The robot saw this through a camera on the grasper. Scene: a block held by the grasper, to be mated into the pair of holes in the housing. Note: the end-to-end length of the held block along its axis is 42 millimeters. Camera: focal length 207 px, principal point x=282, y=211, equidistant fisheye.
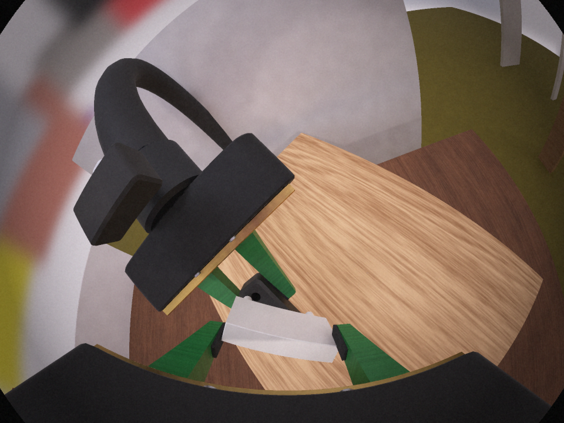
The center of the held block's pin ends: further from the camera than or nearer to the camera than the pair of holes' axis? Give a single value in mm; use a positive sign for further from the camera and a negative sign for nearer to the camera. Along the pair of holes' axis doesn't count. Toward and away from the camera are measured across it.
-8.4
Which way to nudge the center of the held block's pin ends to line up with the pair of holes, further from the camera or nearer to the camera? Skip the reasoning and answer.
Further
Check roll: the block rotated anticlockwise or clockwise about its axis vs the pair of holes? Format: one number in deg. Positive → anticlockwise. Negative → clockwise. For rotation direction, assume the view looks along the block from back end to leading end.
+32
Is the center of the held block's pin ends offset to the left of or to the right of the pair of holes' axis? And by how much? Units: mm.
0.8 mm right
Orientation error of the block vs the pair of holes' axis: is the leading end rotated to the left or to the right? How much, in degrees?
3 deg left
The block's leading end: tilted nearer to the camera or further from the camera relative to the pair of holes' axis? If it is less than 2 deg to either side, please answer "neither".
neither
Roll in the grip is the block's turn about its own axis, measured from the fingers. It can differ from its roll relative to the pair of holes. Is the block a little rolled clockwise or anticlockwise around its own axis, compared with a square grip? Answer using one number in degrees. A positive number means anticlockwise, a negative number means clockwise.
-16
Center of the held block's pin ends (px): x=278, y=308
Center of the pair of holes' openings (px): x=277, y=318
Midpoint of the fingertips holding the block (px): x=279, y=331
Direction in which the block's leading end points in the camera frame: [-0.05, 0.00, 1.00]
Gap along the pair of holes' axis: 1.3 mm
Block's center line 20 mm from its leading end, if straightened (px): x=278, y=324
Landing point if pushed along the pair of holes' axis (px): x=278, y=307
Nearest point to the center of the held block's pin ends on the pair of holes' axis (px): x=277, y=319
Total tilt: 3 deg
